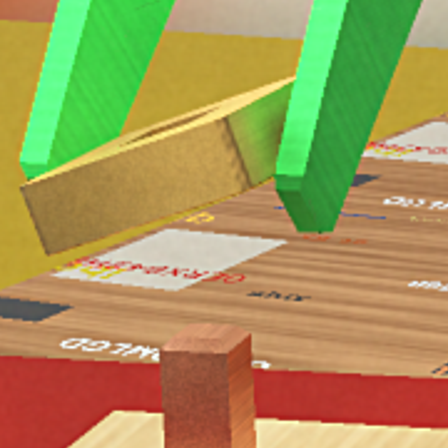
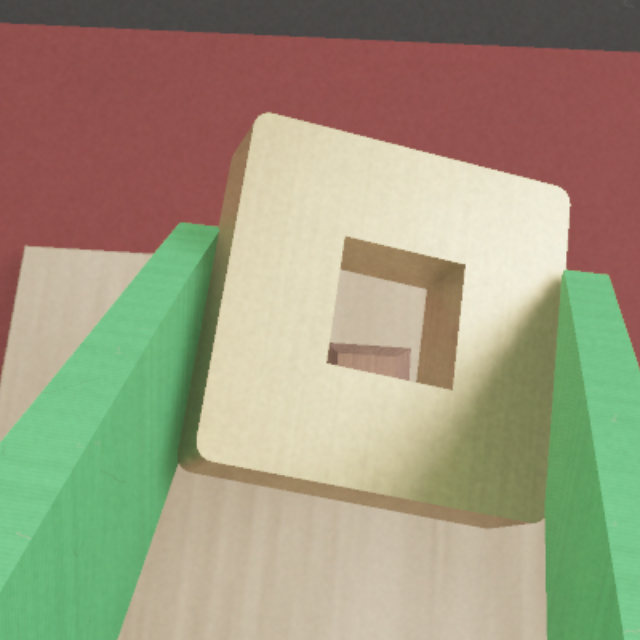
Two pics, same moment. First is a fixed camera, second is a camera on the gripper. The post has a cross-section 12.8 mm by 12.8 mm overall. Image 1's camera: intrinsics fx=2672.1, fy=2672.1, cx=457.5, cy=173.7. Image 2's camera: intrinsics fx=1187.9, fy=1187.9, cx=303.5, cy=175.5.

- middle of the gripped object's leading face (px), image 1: (195, 195)
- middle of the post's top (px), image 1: (204, 330)
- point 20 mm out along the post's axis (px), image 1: (199, 222)
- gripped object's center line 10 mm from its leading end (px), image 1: (175, 143)
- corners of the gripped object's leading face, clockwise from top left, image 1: (42, 258), (146, 200), (341, 136), (250, 190)
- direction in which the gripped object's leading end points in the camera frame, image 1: [0.35, 0.93, 0.11]
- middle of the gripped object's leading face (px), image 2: (363, 334)
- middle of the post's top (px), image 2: (365, 384)
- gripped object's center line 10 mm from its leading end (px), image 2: (389, 317)
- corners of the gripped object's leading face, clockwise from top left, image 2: (233, 146), (526, 218), (499, 531), (172, 469)
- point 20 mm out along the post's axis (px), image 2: (363, 352)
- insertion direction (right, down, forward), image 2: [0.06, 0.37, 0.93]
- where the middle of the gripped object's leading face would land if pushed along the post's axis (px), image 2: (366, 376)
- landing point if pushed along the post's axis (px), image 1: (202, 332)
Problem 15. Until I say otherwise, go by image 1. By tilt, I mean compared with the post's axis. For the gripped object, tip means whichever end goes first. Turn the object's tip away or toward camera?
away
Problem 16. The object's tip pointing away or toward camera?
toward
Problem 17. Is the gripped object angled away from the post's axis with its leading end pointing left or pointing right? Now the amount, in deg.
right, 18°
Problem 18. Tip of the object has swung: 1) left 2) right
2
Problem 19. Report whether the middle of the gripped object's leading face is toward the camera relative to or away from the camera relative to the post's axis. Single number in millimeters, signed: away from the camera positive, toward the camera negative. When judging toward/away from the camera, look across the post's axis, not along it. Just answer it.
-1.1
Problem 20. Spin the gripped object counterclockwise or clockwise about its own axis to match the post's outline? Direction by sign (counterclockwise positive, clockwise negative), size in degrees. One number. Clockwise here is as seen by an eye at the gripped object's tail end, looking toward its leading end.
4
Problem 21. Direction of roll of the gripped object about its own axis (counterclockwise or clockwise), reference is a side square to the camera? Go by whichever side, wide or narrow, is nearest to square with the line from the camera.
clockwise
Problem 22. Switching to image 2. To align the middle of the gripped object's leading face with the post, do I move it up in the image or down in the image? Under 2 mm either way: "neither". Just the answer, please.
neither
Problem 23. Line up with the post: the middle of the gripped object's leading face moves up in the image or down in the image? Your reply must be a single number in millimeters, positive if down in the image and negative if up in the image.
1.2
